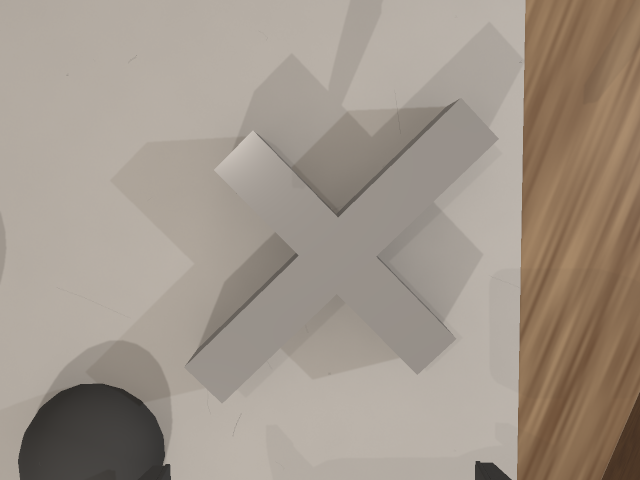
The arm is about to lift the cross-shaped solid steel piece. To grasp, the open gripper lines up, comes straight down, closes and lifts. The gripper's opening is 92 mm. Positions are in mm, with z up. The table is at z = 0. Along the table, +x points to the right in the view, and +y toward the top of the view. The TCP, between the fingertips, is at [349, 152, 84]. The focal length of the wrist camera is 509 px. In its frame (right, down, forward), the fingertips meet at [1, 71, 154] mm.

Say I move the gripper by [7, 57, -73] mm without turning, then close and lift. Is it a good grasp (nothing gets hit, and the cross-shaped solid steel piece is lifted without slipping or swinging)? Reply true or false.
true

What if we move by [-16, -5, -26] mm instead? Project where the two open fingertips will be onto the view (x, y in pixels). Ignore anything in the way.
[146, 444] and [405, 442]

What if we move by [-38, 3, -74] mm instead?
[133, 373] and [339, 371]
